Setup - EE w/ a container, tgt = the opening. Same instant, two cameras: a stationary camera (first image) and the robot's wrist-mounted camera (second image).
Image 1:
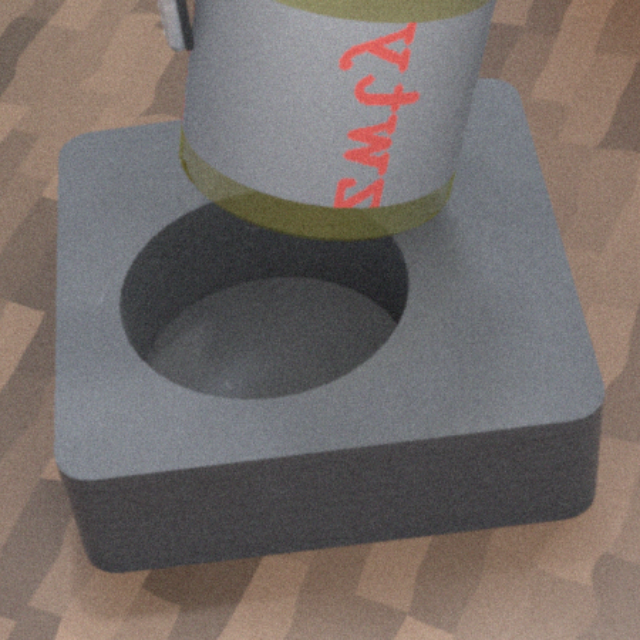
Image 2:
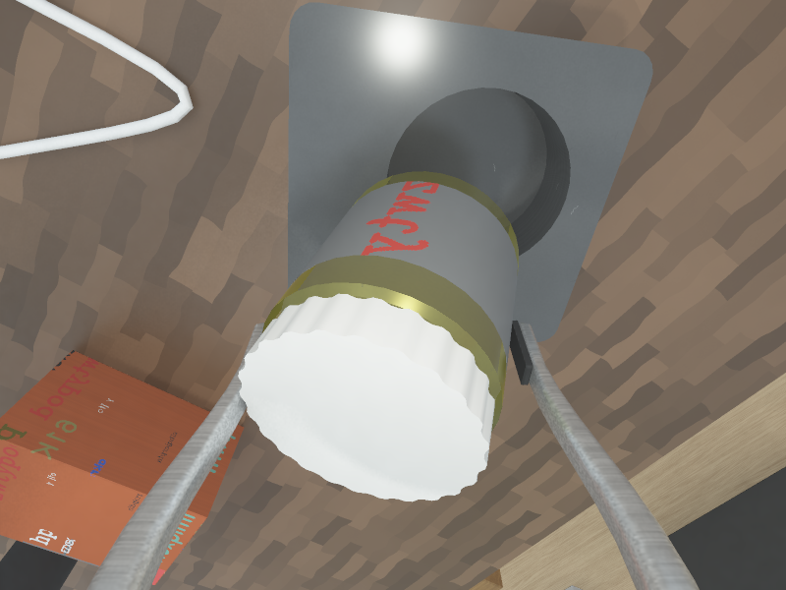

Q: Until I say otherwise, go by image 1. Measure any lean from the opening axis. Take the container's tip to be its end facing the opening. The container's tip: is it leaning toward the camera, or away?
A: toward
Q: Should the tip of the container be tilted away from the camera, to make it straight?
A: Yes
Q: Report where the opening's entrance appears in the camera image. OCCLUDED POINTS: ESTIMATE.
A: (262, 289)
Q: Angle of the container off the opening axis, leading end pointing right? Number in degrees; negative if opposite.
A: -14
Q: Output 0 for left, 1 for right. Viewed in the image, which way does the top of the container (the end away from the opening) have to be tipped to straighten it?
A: 0
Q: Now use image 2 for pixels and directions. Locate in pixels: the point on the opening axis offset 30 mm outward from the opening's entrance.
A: (491, 215)
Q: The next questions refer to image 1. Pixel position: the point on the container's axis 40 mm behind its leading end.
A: (341, 13)
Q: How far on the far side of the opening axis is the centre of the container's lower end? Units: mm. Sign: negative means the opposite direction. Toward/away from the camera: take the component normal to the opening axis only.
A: 22.7
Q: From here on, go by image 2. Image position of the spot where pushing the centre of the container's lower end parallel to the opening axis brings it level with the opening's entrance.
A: (426, 238)
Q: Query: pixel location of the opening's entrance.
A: (477, 187)
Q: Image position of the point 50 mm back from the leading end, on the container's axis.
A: (390, 346)
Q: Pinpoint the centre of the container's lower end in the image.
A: (428, 253)
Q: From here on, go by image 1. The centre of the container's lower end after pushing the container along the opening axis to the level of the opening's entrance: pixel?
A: (318, 215)
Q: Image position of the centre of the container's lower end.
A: (314, 170)
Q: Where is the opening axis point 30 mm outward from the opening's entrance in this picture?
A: (248, 193)
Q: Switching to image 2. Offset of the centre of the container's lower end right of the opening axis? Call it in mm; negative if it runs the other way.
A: -23.8
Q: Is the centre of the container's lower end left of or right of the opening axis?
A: left
